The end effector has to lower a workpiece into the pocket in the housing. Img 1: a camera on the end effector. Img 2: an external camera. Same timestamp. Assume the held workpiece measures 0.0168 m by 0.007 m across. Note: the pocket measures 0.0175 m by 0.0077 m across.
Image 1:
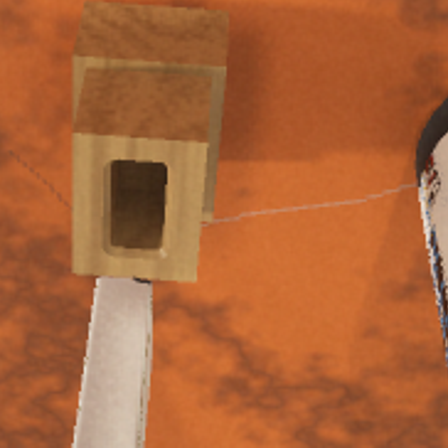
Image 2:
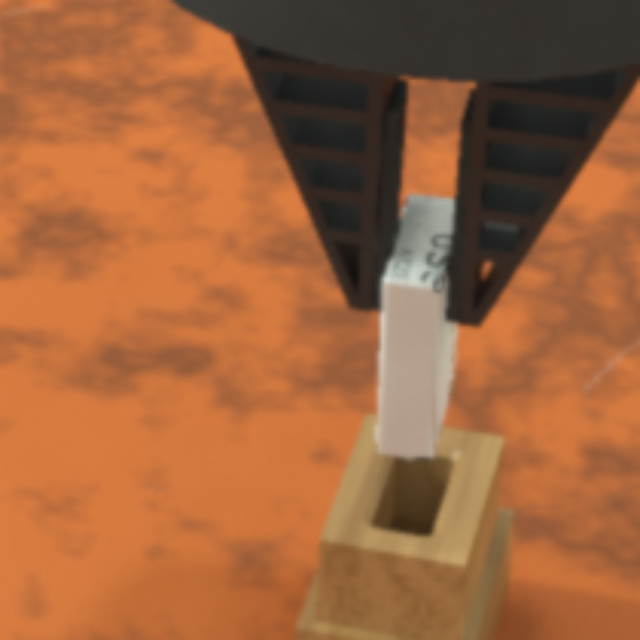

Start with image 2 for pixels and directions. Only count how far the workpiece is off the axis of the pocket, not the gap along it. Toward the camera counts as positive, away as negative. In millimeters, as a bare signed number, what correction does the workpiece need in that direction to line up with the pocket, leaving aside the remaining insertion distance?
-3
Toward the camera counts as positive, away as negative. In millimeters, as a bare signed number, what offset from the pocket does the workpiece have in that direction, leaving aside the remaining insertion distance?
3
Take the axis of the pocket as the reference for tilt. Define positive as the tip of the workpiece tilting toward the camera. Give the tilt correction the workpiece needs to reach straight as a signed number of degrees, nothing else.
7
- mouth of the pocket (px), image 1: [137, 211]
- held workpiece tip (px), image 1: [126, 311]
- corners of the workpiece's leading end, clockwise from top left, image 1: [101, 275], [148, 278], [149, 344], [105, 342]
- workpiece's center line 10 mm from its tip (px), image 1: [117, 389]
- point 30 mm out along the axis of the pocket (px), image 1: [110, 420]
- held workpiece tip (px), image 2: [415, 414]
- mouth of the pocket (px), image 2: [414, 487]
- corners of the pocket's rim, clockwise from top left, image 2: [397, 442], [457, 453], [431, 533], [369, 522]
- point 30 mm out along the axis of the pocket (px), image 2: [428, 287]
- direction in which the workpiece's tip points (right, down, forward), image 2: [0.07, 0.77, 0.63]
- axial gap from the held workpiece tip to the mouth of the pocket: 13 mm
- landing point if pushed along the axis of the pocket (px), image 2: [409, 502]
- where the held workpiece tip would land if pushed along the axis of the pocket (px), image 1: [136, 227]
